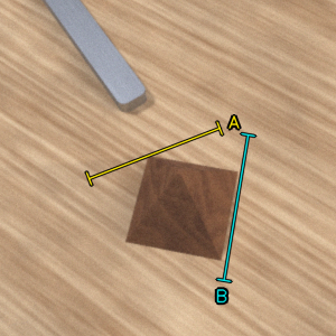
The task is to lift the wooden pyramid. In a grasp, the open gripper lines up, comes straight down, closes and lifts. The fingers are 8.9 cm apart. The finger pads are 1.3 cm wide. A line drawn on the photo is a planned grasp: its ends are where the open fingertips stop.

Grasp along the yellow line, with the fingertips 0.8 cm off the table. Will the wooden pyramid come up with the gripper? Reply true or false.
false
